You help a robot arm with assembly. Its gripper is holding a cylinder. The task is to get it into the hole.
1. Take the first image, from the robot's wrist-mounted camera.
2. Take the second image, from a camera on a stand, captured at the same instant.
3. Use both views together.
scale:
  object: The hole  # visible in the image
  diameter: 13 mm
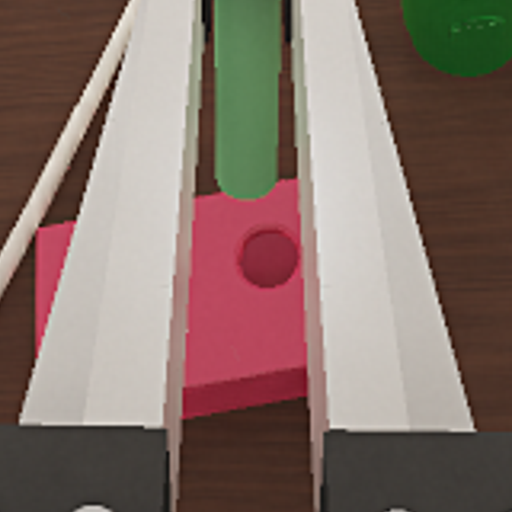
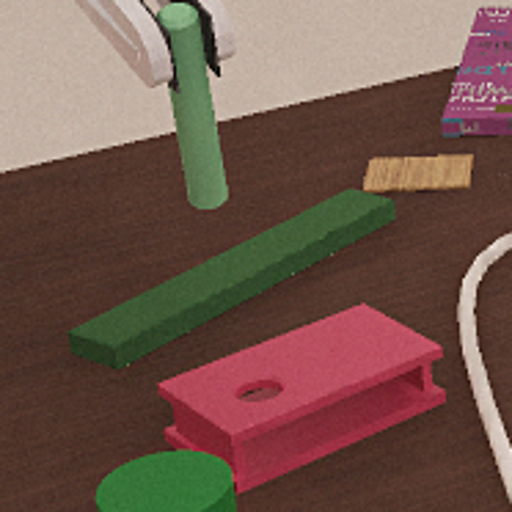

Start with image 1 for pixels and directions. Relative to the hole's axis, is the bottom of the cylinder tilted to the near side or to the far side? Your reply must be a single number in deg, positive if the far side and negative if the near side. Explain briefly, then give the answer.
Bottom at [246, 183]
30 mm back along its center line: [247, 45]
If it were straight, that would be at [216, 94]
The difference has a component of 41.7 px to the far side
At about 5.53 px/mm, that's 41.7 / 5.53 = 7.5 mm
Its back end leans asin(7.5 / 30) = 14° that way, so its bottom points to the near side
=> -14

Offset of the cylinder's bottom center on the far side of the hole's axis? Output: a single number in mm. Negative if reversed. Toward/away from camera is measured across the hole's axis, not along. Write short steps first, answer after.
Image 1: bottom at [246, 183], hole at [267, 255]
Image 2: bottom at [208, 200], hole at [259, 388]
Let g be the gap along the axis, d the offset away from image 1's camera, and s the offset to the right in image 1
s ≈ 0.8 mm
In image 1 it looks 12.2 mm out along the axis: 0.4 g + 0.92 d = 12.2
In image 2 it looks 52.0 mm out along the axis: 0.88 g - 0.37 d - 0.3 s = 52.0
Solving: g = 54.9 mm, d = -10.6 mm
=> -10.6

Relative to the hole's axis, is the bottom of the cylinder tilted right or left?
Left

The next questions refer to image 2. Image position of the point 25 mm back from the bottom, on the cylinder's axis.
[196, 130]

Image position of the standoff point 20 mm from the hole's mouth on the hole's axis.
[251, 324]

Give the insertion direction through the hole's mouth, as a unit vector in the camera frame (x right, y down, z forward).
[0.03, 0.93, 0.36]

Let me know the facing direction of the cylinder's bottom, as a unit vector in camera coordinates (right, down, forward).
[-0.03, 0.75, 0.66]

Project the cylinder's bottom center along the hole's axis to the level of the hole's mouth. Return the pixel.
[231, 378]

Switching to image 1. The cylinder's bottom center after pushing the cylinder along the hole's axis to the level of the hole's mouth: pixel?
[287, 302]

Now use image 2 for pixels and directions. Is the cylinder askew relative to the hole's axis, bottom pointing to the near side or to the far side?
Far side

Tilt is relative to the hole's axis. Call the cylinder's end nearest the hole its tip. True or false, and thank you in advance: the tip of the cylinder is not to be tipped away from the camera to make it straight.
True
